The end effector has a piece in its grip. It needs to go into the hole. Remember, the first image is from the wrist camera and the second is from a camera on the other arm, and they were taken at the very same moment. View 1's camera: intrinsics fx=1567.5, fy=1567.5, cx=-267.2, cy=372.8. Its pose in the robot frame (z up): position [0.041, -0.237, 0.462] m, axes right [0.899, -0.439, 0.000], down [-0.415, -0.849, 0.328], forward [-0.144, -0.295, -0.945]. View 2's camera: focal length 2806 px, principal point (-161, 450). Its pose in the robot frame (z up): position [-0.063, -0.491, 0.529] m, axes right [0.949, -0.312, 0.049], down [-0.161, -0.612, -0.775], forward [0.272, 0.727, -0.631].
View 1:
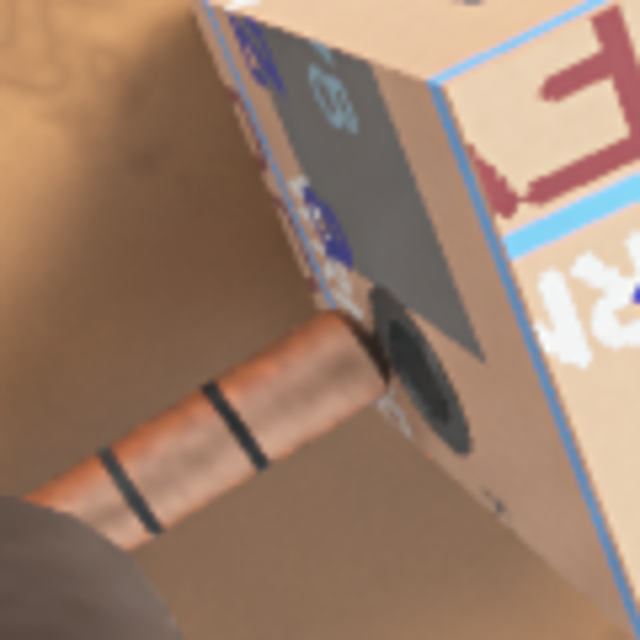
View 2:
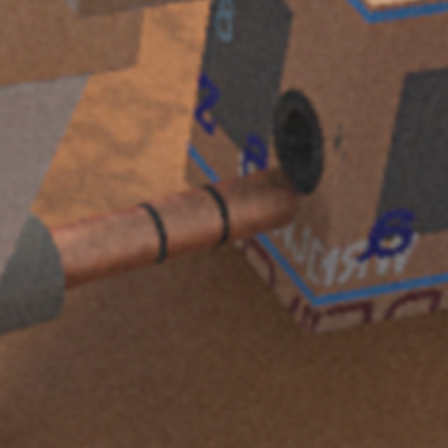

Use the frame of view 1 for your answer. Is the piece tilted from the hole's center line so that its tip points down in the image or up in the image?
up
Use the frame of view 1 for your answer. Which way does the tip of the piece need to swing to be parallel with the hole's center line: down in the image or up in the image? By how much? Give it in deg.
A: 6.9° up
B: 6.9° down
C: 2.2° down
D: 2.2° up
B
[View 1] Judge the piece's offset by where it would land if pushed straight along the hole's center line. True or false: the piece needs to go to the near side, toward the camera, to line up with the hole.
True
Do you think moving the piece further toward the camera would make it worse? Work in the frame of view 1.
No
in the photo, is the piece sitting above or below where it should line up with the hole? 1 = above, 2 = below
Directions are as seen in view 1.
1
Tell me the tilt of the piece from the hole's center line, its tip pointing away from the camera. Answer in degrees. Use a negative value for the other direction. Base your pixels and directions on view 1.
-4.1
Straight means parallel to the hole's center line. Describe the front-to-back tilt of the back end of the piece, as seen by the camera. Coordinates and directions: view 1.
Leaning away from the camera
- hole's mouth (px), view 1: (419, 370)
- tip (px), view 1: (370, 342)
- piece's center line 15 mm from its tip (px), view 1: (157, 473)
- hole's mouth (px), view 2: (298, 142)
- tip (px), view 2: (285, 195)
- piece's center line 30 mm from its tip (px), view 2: (34, 265)
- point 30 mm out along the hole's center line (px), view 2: (25, 186)
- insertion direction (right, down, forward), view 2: [0.94, -0.18, 0.29]
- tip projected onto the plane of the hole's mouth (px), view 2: (289, 194)
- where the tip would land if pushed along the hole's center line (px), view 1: (377, 339)
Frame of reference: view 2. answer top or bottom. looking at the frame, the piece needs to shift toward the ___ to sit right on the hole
top
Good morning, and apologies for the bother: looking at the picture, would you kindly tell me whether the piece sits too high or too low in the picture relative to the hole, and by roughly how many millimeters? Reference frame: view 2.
Too low, by 5 mm
